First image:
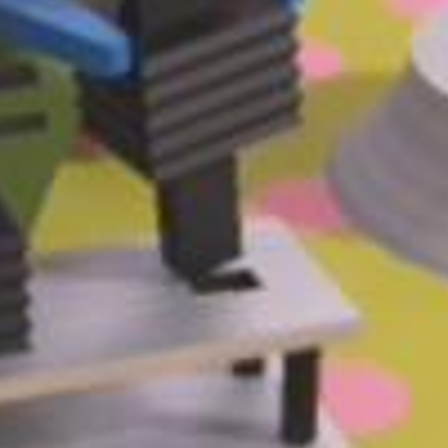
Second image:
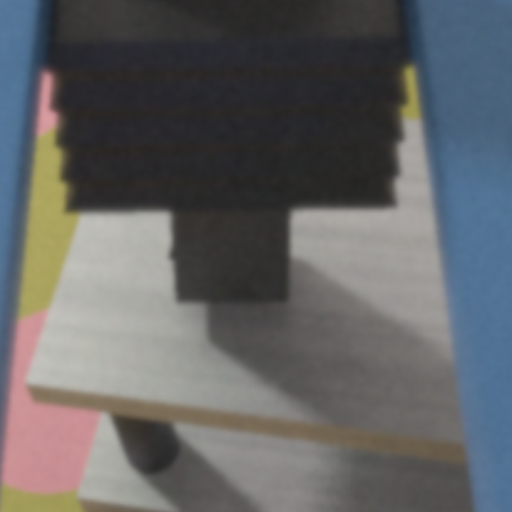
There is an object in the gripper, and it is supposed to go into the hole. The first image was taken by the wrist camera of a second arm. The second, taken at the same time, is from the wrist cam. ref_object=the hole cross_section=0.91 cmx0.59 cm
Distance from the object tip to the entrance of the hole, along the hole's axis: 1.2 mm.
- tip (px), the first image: x=202, y=261
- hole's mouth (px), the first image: x=224, y=283
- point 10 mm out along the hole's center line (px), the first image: x=225, y=211
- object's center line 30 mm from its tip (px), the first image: x=183, y=48
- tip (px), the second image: x=231, y=274
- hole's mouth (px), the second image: x=228, y=235
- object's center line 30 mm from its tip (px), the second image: x=226, y=5
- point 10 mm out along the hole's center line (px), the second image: x=211, y=161
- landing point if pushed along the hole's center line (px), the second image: x=233, y=282
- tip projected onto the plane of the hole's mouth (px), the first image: x=202, y=269
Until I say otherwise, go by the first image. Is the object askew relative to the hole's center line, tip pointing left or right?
right
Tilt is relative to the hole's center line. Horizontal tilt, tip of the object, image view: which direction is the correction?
Left
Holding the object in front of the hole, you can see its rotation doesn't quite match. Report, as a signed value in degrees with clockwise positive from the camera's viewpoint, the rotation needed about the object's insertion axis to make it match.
+13 degrees
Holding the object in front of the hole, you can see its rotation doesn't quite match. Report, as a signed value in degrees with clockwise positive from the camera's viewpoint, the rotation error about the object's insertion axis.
-13 degrees
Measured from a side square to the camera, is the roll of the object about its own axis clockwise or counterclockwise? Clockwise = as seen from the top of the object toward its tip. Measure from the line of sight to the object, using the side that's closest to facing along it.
counterclockwise
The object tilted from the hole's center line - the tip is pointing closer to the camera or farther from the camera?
farther
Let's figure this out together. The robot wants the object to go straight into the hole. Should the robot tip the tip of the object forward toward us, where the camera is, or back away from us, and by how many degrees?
Forward toward us, 5 degrees.
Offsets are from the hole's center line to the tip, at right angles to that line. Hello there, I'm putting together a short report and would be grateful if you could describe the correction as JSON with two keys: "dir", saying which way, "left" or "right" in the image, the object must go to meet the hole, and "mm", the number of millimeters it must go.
{"dir": "right", "mm": 2.8}
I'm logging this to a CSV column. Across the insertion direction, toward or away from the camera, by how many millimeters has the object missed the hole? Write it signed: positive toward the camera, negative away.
-3.6
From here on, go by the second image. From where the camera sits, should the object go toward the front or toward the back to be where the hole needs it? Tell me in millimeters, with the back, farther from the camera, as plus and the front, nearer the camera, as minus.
+4.6 mm
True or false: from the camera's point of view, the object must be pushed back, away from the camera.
True
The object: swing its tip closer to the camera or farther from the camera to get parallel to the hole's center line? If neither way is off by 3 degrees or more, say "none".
none
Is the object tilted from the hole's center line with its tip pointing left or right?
left
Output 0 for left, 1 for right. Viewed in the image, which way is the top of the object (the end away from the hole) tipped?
1
